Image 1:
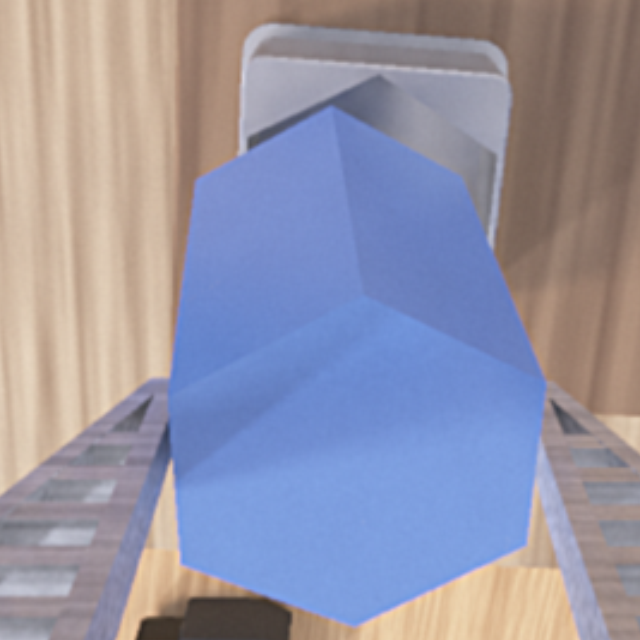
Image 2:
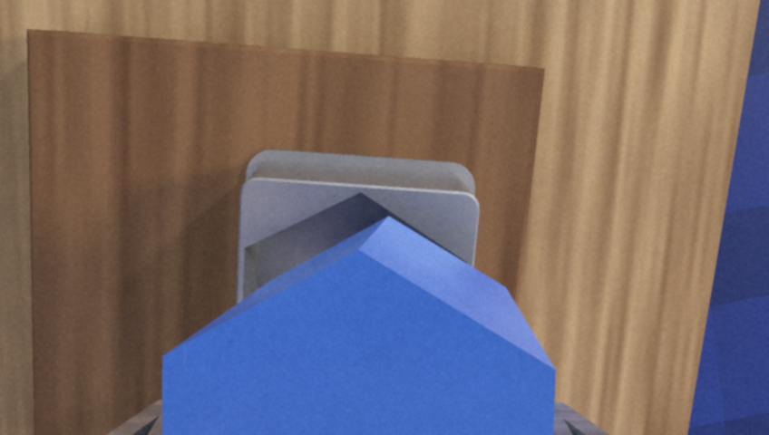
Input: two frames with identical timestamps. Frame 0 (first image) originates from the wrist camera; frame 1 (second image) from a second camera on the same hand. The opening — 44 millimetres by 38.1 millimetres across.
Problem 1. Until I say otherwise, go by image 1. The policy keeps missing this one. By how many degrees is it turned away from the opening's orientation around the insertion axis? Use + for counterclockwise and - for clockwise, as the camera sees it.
3°
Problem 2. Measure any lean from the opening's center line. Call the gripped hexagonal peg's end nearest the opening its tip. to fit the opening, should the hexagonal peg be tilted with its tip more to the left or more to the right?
right
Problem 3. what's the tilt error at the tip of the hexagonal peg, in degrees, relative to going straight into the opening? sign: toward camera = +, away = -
+8°
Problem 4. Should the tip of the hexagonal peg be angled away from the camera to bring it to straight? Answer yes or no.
yes
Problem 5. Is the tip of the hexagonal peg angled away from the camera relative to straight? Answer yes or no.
no
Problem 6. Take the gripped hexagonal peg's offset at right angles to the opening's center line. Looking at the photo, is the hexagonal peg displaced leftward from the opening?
Yes
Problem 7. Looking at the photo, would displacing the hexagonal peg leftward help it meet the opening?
No
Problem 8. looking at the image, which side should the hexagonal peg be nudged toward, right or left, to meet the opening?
right
